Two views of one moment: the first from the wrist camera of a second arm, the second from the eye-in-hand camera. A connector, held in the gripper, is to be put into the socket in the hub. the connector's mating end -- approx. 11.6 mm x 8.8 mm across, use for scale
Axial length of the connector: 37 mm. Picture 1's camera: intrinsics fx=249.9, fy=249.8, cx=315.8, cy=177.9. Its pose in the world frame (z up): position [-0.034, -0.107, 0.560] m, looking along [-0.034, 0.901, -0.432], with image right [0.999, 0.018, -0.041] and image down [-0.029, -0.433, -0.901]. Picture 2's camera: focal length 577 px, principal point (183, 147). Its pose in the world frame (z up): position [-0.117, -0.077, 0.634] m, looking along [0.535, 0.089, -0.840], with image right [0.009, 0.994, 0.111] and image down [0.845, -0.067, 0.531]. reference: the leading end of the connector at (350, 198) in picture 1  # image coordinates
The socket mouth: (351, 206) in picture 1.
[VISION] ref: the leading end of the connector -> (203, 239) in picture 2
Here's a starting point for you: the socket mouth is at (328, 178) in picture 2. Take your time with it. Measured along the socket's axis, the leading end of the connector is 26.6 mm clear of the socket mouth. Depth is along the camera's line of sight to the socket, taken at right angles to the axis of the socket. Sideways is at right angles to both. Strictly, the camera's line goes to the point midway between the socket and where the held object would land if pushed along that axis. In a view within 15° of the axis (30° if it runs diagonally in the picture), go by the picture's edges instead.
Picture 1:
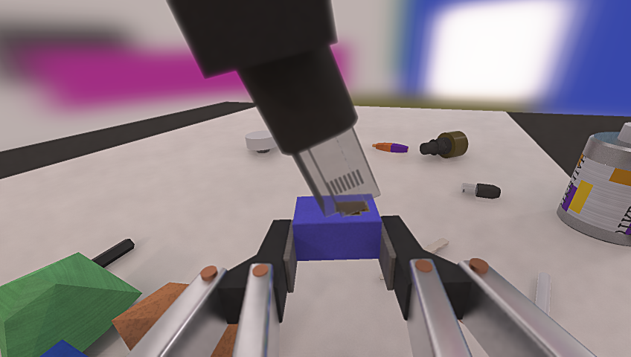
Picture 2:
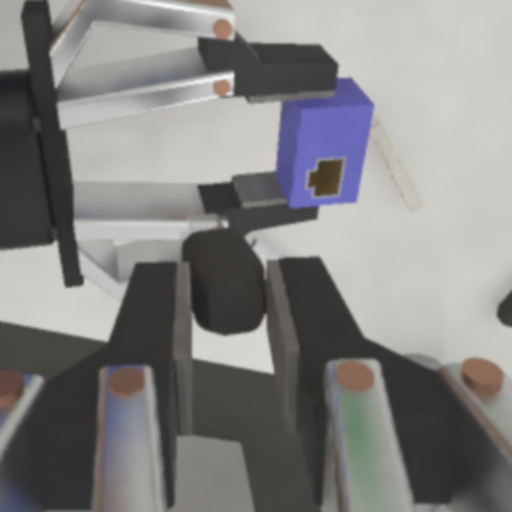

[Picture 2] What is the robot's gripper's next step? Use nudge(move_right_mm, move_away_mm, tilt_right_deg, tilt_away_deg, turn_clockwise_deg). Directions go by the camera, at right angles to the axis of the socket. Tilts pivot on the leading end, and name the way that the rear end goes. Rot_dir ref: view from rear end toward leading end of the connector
nudge(34.6, 18.0, -9, 20, 2)
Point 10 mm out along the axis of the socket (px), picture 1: (351, 183)
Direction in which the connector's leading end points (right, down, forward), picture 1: [0.43, 0.82, 0.37]
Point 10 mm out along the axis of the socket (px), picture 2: (340, 199)
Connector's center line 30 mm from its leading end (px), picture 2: (228, 291)
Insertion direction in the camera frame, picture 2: [-0.11, -0.52, 0.85]
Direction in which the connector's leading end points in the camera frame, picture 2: [-0.11, -0.16, 0.98]
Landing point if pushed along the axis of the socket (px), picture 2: (190, 174)
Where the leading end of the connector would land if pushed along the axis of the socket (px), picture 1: (350, 290)
